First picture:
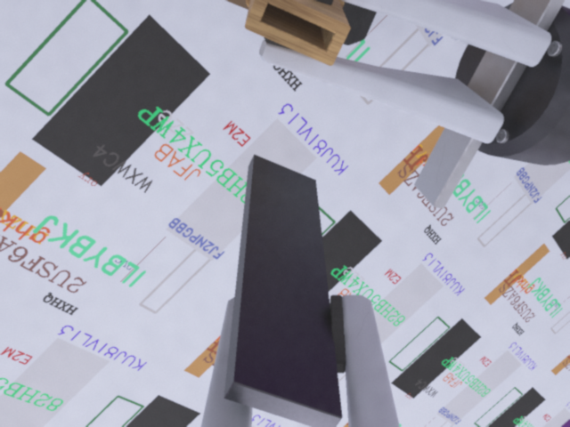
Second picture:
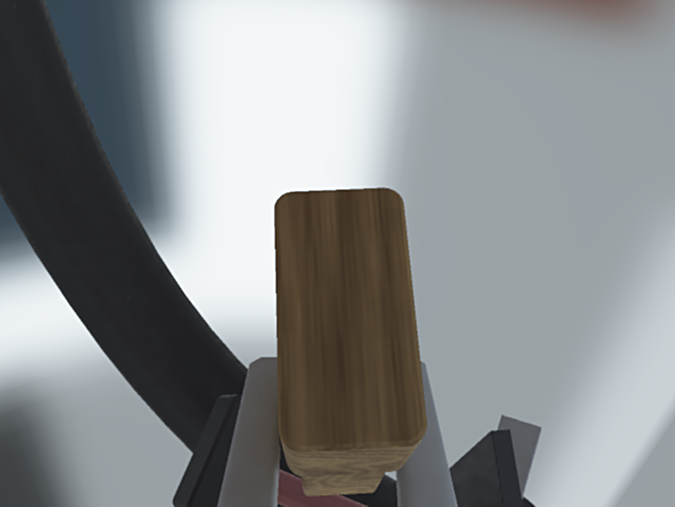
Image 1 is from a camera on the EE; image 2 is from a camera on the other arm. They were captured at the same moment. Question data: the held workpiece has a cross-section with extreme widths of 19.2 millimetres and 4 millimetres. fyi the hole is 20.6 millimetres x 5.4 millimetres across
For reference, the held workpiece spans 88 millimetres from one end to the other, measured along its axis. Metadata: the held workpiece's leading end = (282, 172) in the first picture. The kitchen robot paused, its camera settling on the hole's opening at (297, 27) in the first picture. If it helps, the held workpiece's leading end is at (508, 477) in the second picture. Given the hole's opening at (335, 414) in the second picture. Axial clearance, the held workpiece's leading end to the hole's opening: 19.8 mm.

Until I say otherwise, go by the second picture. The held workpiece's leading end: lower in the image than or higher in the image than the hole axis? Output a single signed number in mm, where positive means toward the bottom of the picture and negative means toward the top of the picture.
8
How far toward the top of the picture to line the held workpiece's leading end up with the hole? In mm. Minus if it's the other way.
8
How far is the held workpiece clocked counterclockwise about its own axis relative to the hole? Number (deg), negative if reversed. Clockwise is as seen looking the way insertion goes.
-1
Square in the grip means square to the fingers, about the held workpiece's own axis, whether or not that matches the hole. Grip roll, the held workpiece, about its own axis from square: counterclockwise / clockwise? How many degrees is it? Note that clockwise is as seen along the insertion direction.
26° clockwise
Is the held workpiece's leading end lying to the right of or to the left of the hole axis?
right
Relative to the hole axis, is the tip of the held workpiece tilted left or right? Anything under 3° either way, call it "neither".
neither
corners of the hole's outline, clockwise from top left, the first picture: (267, 3), (334, 33), (326, 50), (260, 21)
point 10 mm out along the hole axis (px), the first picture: (298, 36)
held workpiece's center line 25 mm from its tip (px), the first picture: (282, 216)
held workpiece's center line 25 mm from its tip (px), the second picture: (483, 492)
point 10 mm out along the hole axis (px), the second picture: (334, 425)
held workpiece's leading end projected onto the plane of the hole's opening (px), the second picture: (534, 462)
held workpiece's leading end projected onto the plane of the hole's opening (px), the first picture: (282, 145)
